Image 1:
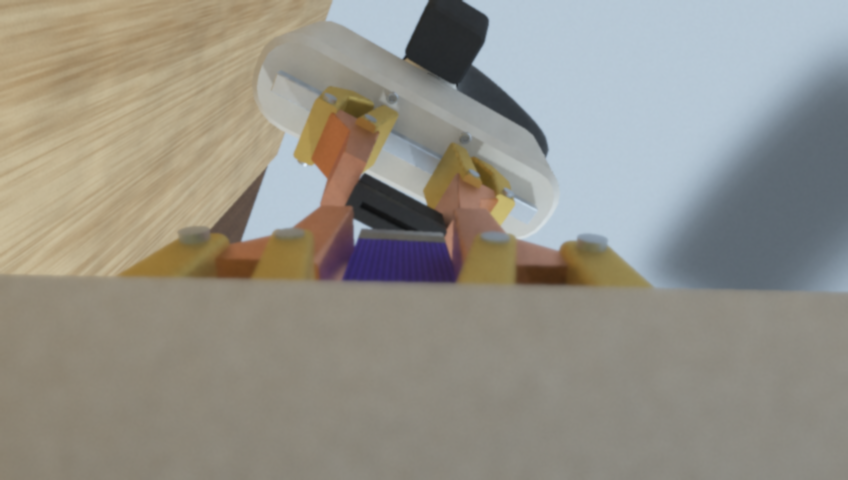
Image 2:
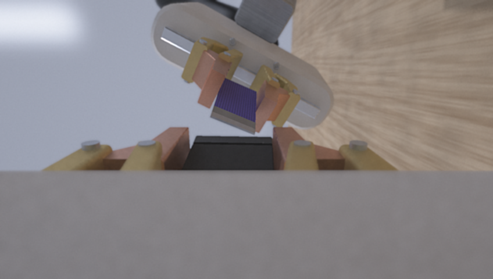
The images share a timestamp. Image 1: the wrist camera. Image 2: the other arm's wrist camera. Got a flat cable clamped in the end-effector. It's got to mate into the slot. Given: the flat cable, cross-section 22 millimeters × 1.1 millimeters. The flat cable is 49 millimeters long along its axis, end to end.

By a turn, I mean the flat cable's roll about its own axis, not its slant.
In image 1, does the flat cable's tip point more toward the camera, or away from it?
Away
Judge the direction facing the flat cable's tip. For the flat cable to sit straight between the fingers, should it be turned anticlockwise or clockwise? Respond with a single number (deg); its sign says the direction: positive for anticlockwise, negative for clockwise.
-3
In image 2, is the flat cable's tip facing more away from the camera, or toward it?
Toward
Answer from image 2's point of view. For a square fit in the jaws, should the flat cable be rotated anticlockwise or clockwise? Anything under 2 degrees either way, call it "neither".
Clockwise
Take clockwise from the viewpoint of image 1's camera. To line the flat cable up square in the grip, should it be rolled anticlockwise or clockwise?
Anticlockwise
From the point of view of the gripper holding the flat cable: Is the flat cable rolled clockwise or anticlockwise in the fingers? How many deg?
3 degrees clockwise
